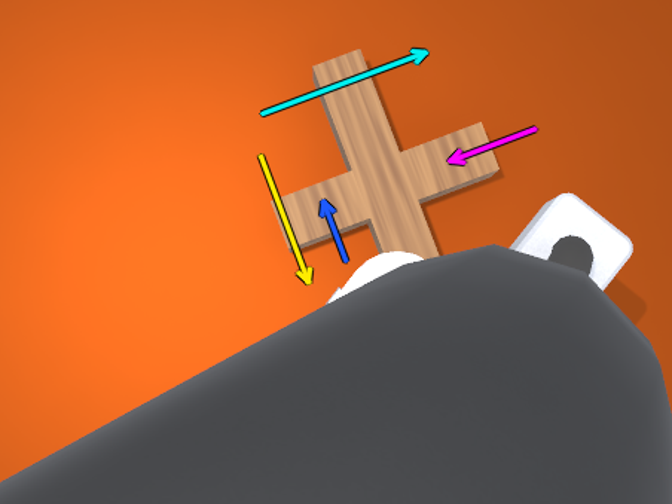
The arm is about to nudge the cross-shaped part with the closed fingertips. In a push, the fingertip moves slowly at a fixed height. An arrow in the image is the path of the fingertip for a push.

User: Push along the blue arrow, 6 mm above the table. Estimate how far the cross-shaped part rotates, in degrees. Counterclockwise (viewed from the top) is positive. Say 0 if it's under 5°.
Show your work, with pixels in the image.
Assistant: The push goes from [345, 260] to [323, 202].
In the image, it goes mostly up.
The center of mass is at [383, 188].
The push's line passes left of the center of mass.
Pushing up, left of the center of mass, turns it clockwise.
Answer: -20
